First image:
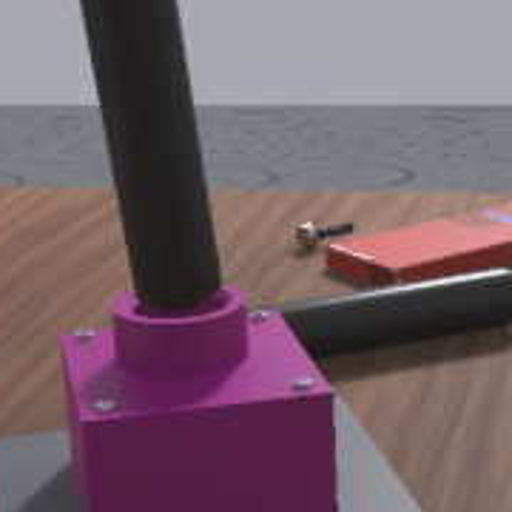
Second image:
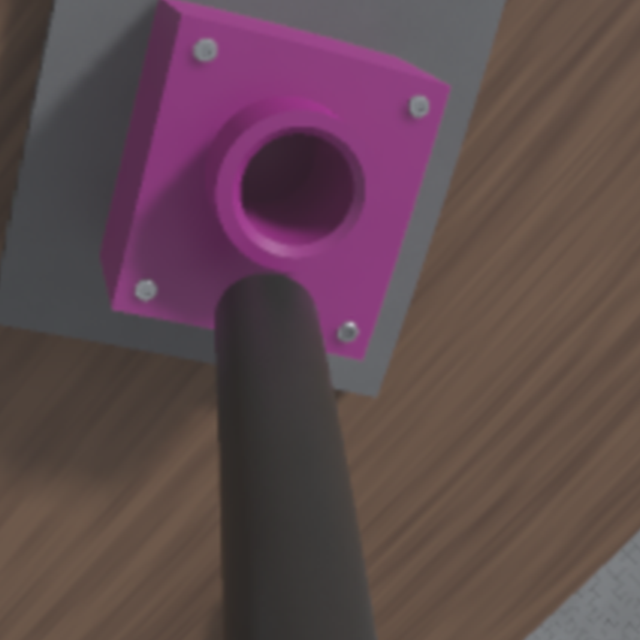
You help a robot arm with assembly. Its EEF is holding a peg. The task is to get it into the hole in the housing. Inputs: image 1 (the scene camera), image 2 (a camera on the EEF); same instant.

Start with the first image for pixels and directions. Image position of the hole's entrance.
[178, 301]

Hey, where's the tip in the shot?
[180, 295]

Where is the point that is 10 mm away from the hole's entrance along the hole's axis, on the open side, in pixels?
[175, 258]

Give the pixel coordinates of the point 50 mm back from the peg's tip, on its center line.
[140, 67]

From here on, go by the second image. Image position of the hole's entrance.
[299, 192]

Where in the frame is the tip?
[265, 314]

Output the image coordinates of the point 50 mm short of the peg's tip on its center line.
[284, 476]

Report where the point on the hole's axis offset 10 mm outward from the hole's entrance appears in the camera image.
[313, 208]

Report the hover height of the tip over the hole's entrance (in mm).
8.1 mm

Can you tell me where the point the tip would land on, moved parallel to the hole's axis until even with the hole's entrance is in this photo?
[256, 298]

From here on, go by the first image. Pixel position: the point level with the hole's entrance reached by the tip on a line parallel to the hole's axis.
[183, 331]

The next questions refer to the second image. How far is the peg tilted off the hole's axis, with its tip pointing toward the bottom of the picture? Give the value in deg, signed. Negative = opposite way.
-6

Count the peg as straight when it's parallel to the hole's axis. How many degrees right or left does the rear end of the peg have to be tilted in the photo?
8° right.

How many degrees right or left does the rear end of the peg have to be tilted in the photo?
8° right.

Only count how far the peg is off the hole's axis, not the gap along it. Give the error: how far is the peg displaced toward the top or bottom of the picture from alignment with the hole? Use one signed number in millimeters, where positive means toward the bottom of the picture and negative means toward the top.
+20.6 mm
